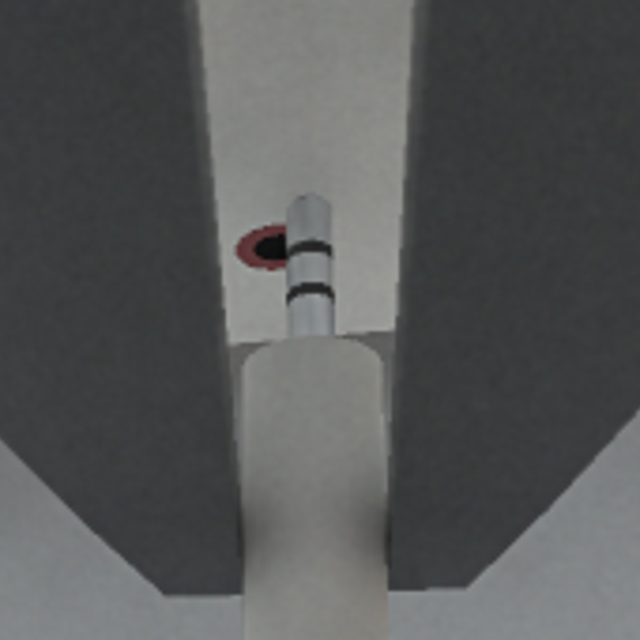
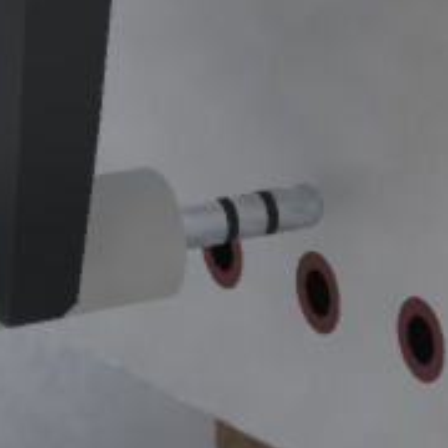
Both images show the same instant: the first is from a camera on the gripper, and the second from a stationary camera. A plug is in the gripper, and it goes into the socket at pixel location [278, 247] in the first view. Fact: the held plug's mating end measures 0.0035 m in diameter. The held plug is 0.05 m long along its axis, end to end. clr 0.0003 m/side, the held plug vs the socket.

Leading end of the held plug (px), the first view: [309, 203]
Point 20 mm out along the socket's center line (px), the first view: [294, 476]
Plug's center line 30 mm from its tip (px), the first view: [314, 569]
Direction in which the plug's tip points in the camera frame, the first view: [0.01, -0.96, 0.26]
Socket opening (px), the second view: [318, 292]
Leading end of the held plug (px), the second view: [315, 203]
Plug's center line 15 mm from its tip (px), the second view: [145, 234]
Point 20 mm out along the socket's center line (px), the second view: [99, 339]
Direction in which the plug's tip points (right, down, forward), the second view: [0.87, -0.17, 0.46]
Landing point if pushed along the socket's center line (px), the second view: [330, 200]
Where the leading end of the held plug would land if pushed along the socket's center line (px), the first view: [307, 187]
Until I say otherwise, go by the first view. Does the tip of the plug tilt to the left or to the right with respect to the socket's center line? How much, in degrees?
Right, 3°
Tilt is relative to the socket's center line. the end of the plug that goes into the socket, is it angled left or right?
right
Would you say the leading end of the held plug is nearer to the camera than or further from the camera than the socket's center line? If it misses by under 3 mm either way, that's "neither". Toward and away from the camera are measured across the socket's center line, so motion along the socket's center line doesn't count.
Nearer
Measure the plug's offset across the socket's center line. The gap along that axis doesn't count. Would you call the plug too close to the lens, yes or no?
Yes
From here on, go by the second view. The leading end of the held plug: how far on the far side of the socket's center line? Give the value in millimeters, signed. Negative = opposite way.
-5.0
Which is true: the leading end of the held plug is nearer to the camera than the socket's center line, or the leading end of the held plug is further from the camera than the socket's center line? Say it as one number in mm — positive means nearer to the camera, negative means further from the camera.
5.0
